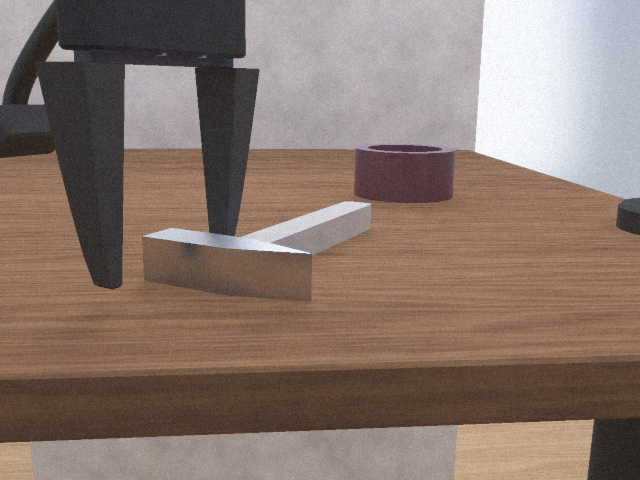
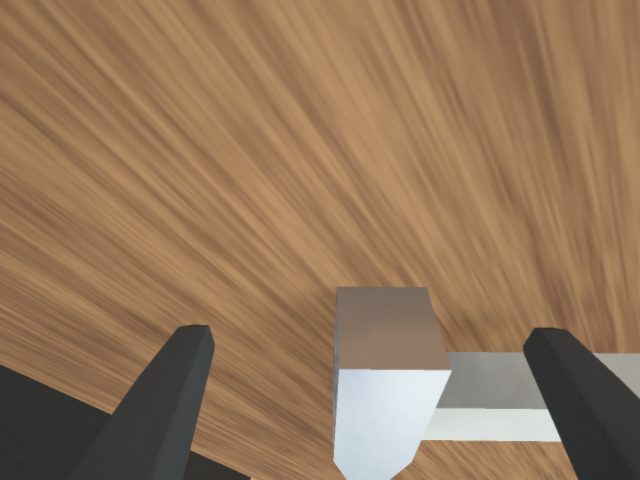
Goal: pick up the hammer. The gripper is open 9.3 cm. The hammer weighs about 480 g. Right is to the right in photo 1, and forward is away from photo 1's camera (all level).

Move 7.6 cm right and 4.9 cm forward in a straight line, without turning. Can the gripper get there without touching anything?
No
